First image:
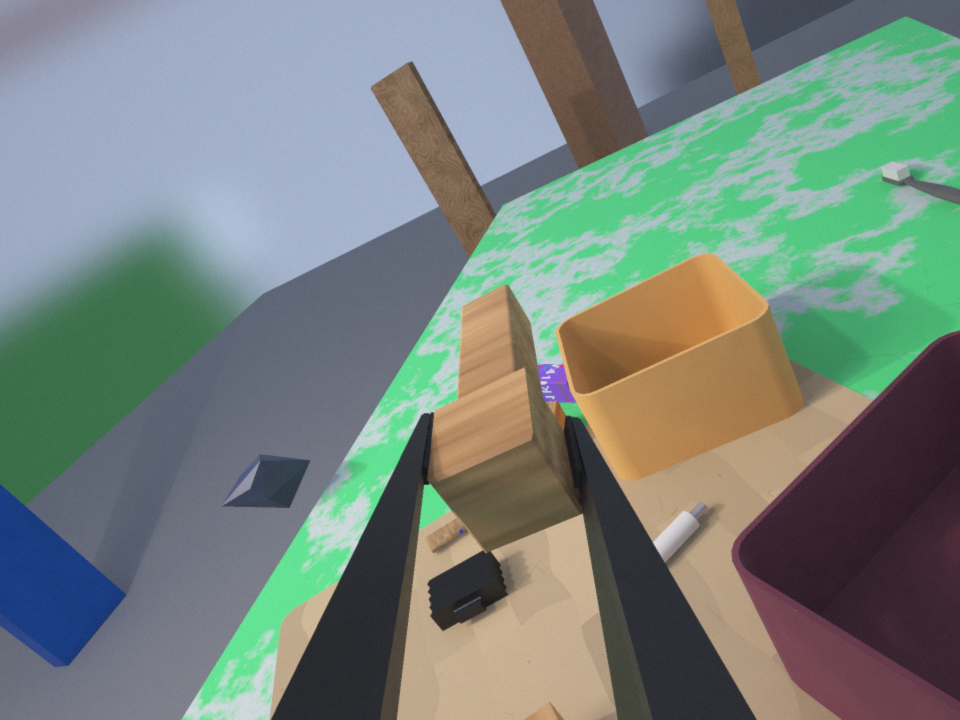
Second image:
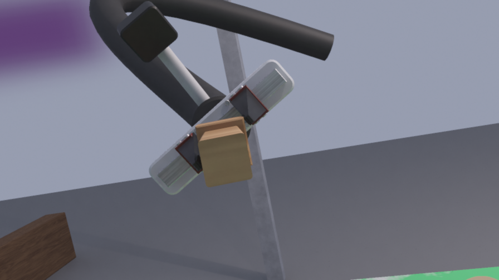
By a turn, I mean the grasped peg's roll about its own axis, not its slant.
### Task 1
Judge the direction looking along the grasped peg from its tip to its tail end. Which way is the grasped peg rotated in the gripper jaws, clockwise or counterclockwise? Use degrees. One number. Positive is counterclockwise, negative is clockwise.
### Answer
-31

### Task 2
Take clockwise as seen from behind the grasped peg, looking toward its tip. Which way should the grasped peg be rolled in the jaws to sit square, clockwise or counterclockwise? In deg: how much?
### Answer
31 degrees clockwise
